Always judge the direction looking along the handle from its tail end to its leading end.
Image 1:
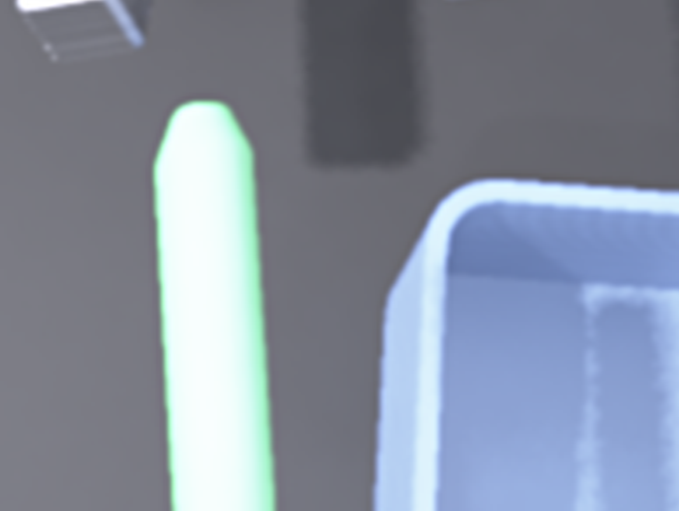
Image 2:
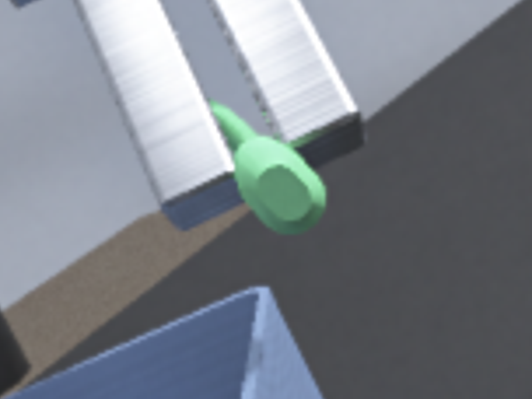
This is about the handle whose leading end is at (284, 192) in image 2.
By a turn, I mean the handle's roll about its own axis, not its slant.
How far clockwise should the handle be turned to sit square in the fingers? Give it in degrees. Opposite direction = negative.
-17
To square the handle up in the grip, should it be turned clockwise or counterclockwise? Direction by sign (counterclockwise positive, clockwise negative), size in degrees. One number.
+17
